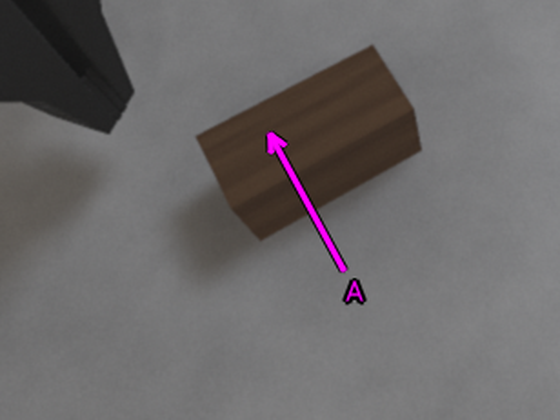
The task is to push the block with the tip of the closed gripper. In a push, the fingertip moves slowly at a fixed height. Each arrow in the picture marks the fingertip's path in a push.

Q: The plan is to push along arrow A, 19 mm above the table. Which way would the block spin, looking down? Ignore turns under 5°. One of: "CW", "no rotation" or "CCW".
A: CW
